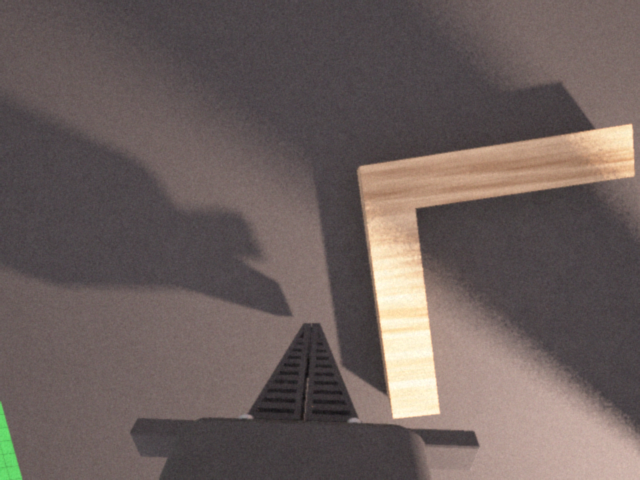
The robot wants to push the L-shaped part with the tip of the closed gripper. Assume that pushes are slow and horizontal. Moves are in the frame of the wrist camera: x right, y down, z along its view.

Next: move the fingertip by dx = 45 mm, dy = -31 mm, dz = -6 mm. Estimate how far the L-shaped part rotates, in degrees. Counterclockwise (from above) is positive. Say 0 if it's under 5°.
0

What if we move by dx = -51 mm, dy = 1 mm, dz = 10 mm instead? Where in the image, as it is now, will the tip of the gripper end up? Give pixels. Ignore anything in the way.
(211, 329)

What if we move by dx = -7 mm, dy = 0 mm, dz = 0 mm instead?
(298, 333)

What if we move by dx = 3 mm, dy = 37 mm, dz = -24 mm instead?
(318, 441)
